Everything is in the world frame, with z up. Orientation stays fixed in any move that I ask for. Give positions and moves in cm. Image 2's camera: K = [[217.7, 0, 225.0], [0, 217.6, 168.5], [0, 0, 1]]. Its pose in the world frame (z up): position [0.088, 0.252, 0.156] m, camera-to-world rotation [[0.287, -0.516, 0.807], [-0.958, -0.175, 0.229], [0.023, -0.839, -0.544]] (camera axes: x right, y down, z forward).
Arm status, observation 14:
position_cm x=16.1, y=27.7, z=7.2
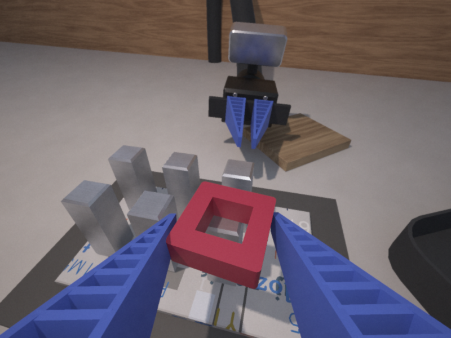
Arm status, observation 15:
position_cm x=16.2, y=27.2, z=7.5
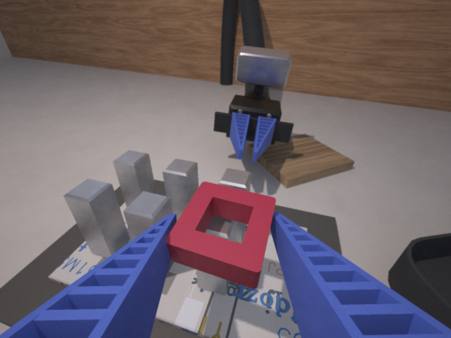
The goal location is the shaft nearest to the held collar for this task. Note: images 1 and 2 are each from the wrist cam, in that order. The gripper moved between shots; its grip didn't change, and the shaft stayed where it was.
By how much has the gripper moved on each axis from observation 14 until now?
x=0.1, y=-0.5, z=0.3
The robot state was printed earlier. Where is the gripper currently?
x=16.2, y=27.2, z=7.5
